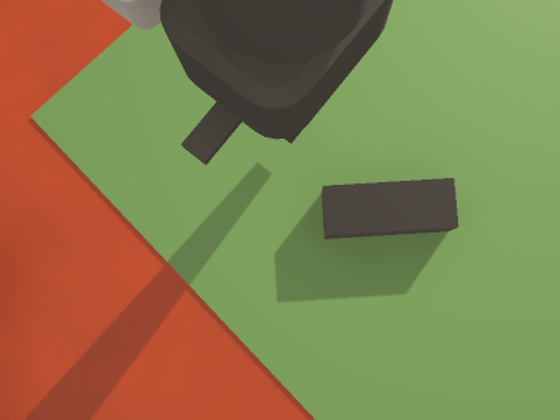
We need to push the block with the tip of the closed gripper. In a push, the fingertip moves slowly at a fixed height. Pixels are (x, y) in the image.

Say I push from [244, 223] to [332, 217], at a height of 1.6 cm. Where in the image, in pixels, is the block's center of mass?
[387, 209]

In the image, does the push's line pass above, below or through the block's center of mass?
Through it

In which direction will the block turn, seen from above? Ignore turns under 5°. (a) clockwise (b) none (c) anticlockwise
b
